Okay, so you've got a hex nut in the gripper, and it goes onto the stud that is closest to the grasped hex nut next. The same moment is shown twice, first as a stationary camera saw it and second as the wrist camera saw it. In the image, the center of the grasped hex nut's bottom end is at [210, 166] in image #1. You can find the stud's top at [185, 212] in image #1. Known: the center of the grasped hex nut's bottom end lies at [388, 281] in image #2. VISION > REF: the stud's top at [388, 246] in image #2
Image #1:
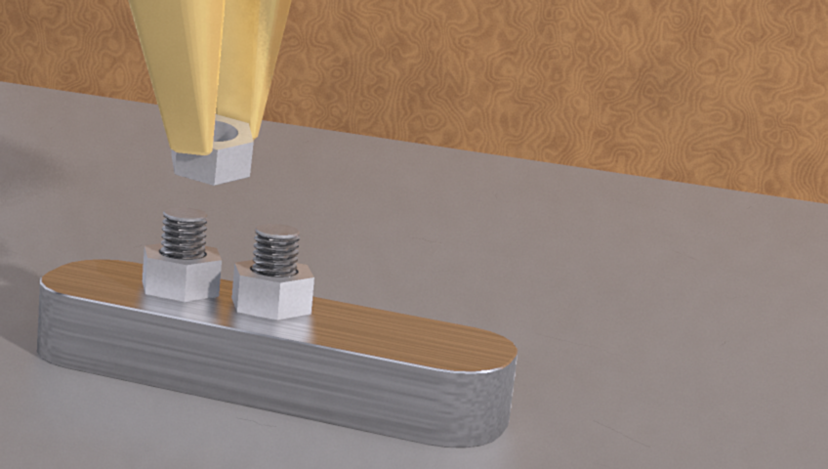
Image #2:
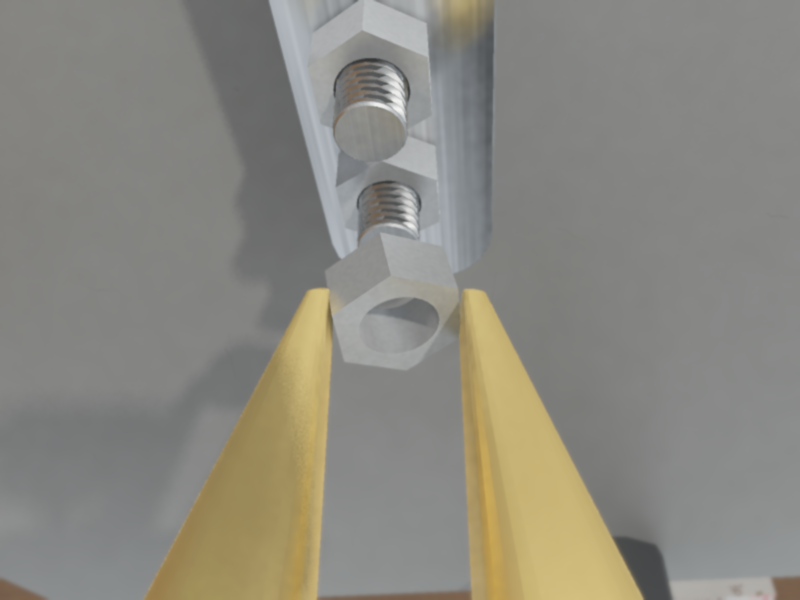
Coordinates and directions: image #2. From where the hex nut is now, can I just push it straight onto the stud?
No. Swing the hex nut's tail end 10° left and 7° farther from the camera, pivoting on its leading end. Move the hex nut 5 mm farther from the camera. Then push it straight on.
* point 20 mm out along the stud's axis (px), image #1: [191, 122]
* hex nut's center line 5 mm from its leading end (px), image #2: [394, 307]
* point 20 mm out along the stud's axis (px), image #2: [386, 355]
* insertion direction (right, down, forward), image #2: [0.00, -0.79, 0.61]
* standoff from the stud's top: 11 mm
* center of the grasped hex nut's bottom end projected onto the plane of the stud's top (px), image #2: [388, 222]
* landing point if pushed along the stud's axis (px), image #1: [206, 217]

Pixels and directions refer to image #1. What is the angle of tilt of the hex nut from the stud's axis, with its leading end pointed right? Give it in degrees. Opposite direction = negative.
-1

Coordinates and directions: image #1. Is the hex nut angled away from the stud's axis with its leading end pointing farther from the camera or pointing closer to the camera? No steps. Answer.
farther

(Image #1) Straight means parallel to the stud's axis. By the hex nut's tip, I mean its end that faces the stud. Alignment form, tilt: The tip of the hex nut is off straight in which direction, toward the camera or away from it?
The tip is off straight by 13° away from the camera.
